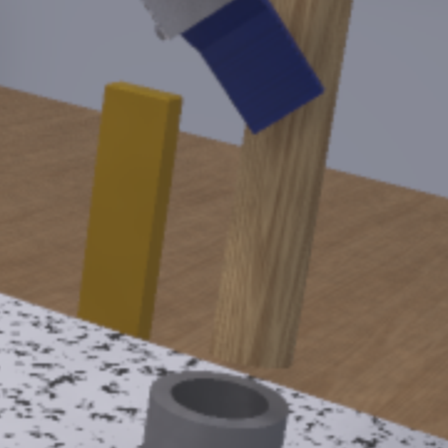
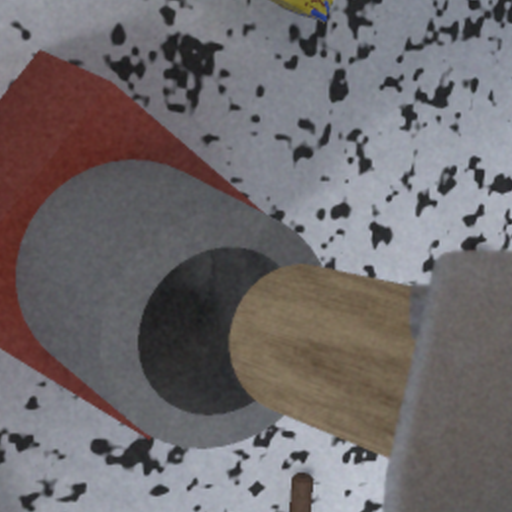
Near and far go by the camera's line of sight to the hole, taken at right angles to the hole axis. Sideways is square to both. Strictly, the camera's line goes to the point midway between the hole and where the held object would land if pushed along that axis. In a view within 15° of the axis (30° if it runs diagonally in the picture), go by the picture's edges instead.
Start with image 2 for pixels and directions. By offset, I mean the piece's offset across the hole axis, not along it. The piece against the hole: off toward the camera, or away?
away
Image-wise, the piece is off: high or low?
High
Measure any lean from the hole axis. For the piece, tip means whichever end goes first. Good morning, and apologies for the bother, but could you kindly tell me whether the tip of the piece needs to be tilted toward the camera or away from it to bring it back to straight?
Toward
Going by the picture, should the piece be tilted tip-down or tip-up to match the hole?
tip-up
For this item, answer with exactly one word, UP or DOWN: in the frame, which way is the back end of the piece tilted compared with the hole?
UP
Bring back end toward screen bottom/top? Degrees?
Toward screen bottom, 7°
